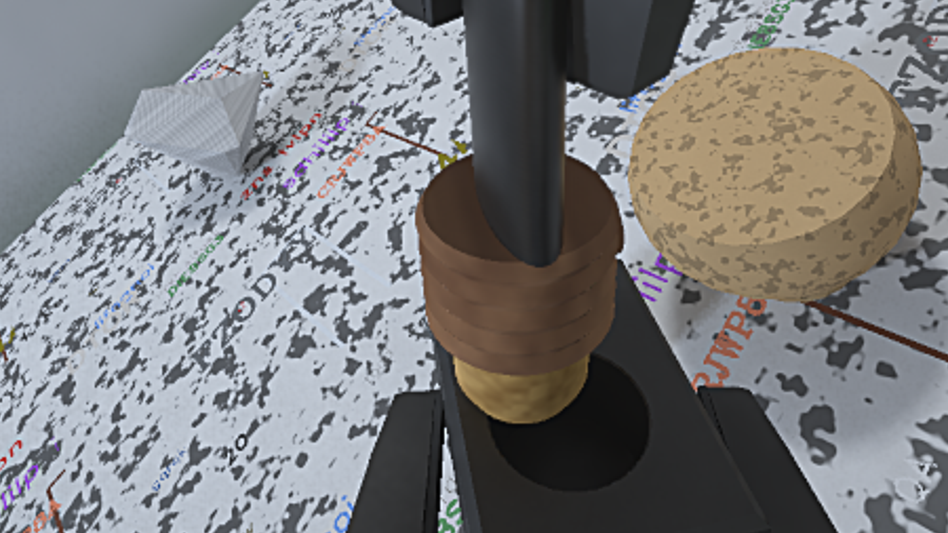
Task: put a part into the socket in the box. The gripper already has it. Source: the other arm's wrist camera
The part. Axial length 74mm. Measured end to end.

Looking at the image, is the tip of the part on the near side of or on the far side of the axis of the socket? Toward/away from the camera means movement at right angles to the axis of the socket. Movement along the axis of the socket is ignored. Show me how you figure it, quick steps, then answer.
Tip at (521, 374), socket at (568, 412)
Gap along the axis ≈ 0.1 mm
Pushed straight in, it lands at (521, 374)
Its miss has a component of 36.2 px to the far side
Scale that way ≈ 6.71 px/mm
Offset = 36.2 / 6.71 = 5.4 mm
Answer: far side

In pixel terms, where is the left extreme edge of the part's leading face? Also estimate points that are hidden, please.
(466, 372)

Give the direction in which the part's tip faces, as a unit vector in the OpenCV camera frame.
[0.05, 0.88, 0.47]
